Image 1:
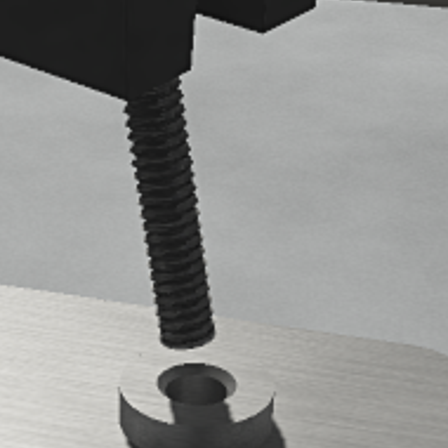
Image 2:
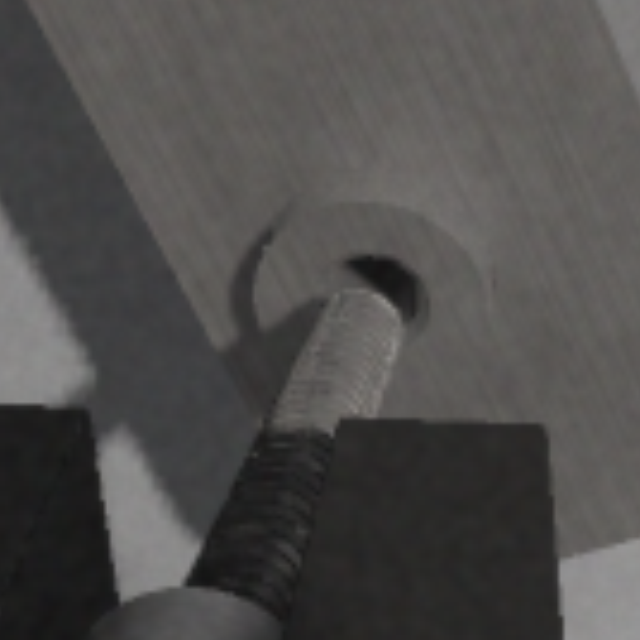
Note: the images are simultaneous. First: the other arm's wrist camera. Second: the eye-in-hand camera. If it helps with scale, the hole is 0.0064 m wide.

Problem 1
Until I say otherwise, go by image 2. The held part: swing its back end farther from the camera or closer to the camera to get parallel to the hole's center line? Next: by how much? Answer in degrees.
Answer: Farther, 11°
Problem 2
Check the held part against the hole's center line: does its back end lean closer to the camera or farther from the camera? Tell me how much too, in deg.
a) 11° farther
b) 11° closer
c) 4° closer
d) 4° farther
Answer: b
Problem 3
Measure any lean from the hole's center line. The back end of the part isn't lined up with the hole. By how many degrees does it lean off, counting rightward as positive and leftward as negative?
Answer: -4°
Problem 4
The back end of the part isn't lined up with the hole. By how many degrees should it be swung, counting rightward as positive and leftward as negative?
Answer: +4°
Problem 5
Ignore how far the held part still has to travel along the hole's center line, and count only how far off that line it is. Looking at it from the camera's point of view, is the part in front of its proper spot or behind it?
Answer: front
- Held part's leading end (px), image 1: (188, 338)
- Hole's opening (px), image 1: (196, 383)
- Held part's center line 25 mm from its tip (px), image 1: (152, 100)
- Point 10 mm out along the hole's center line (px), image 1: (200, 298)
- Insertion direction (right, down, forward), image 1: [0.01, 0.86, 0.51]
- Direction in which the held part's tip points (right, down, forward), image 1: [0.17, 0.90, 0.40]
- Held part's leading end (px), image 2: (359, 329)
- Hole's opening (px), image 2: (370, 304)
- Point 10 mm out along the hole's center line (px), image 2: (345, 397)
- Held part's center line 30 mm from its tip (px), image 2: (249, 586)
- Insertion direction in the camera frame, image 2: [0.07, -0.36, 0.93]
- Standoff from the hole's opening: 4.8 mm
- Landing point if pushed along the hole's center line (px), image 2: (371, 287)
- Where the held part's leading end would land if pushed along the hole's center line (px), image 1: (186, 378)
